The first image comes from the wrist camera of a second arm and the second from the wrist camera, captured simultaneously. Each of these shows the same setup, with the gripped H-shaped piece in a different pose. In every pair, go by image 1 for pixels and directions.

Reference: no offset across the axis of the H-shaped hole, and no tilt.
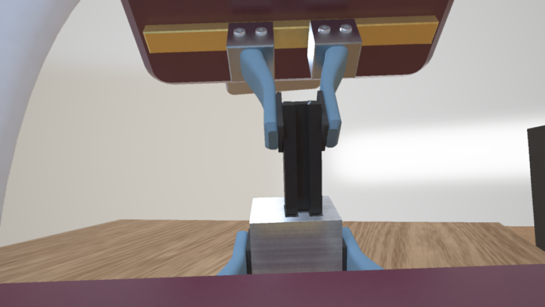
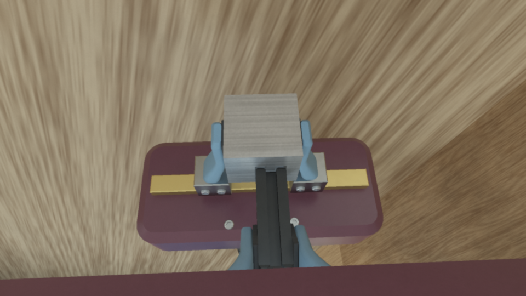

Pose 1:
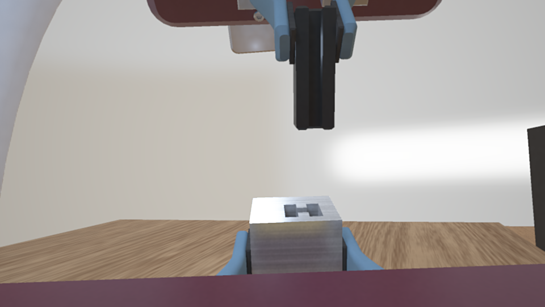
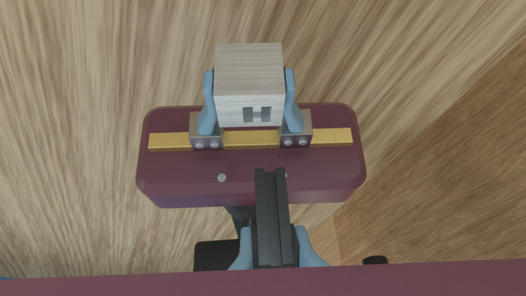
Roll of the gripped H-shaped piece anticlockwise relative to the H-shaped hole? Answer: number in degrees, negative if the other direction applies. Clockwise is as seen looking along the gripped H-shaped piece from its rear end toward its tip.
0
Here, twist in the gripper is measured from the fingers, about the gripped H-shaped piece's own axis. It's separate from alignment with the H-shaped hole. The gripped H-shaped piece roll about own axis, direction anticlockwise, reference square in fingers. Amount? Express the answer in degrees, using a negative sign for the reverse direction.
0
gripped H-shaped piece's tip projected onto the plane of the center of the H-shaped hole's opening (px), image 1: (314, 209)
